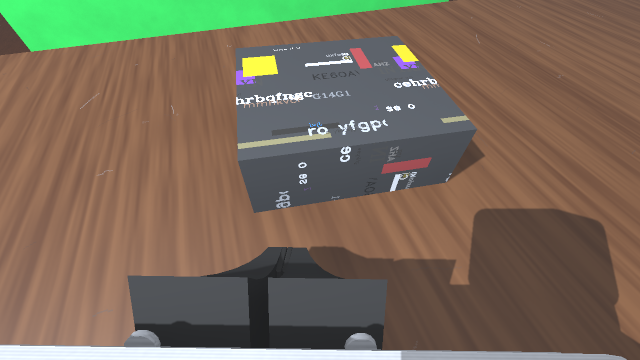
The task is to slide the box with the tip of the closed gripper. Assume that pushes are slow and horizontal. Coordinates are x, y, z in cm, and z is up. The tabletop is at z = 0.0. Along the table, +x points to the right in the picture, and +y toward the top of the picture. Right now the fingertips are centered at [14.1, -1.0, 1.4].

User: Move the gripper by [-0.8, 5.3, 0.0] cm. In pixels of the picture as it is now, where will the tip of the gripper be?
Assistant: [277, 153]

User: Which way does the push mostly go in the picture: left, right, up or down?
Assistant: up

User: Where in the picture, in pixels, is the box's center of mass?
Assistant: [335, 112]

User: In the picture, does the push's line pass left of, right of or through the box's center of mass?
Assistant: Left of it

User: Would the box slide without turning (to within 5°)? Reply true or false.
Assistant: false
